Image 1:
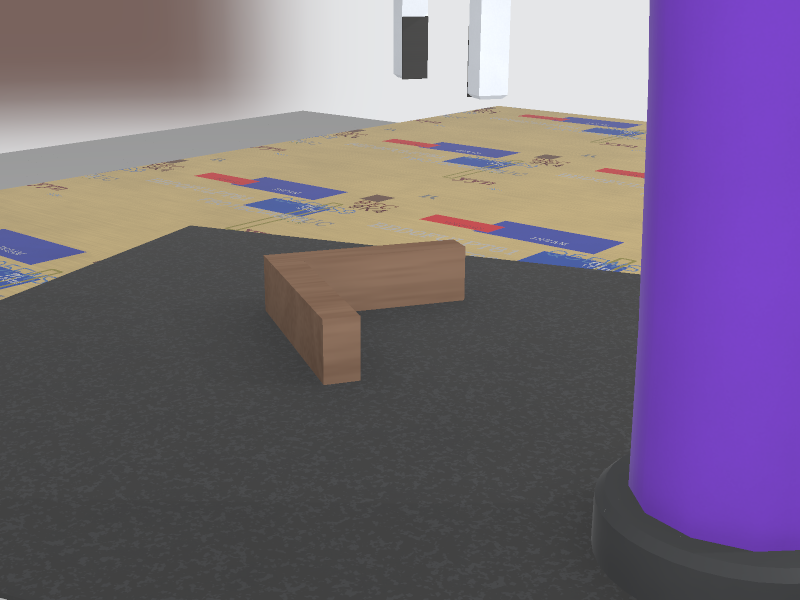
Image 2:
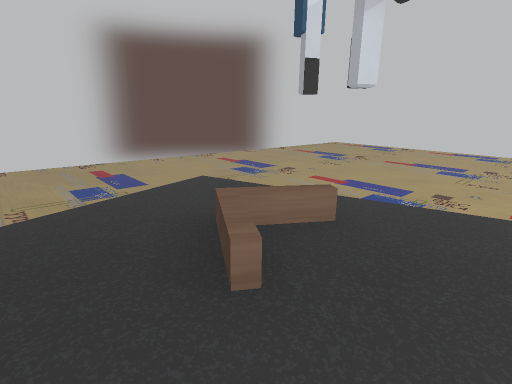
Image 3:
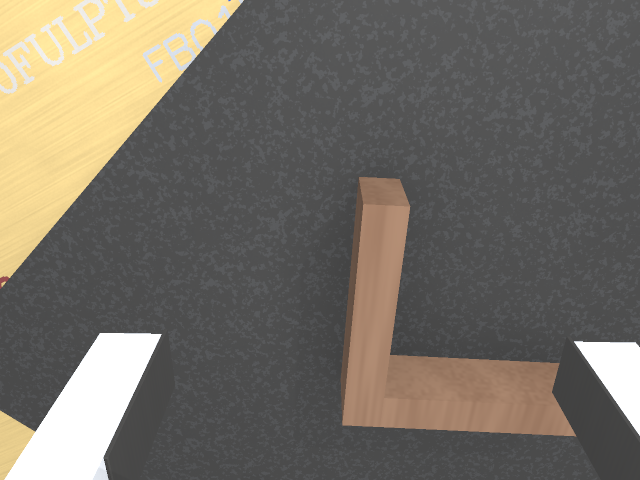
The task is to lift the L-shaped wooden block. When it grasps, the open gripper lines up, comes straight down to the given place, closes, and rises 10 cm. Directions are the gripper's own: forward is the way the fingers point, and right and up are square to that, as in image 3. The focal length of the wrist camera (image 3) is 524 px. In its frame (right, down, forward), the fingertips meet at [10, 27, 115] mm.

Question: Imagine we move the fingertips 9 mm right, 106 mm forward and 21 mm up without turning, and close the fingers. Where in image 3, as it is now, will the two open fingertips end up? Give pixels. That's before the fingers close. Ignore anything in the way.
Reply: [262, 138] and [483, 142]

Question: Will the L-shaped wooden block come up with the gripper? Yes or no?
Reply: No
